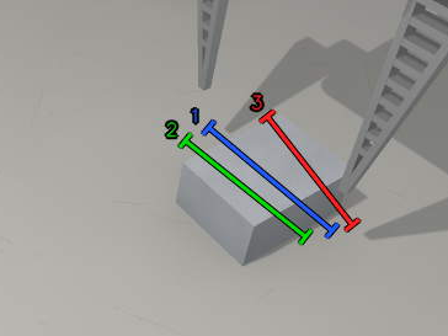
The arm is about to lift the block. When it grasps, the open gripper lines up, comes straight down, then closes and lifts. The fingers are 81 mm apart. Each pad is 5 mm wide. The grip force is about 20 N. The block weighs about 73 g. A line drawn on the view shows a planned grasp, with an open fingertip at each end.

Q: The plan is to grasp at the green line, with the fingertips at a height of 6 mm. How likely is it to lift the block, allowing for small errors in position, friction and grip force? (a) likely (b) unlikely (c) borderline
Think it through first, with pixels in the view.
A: Open fingertips: [185, 140] and [305, 236]
Way in: clear.
The fingers overlap it by 21 mm from their tips.
Width at the pads: 47 mm
Once gripped, the pads press on it head-on.
Weight: about 73 g
Center of mass: [262, 187], 1 mm horizontally from the middle of where it's gripped
The pads can hold that.
Answer: a
